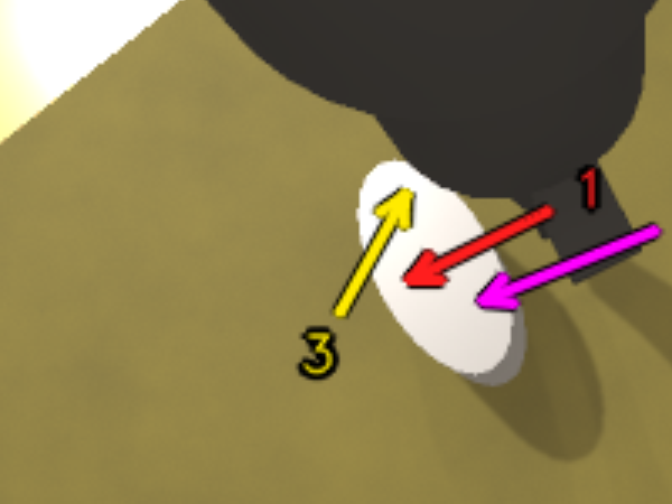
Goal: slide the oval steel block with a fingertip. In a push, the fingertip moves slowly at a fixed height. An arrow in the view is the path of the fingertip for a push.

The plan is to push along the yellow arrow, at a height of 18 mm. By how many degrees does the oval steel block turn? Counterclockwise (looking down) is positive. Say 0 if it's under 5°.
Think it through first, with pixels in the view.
The push goes from (340, 312) to (405, 194).
In the view, it goes mostly up.
The center of mass is at (446, 279).
The push's line passes left of the center of mass.
Pushing up, left of the center of mass, turns it clockwise.
Answer: -32
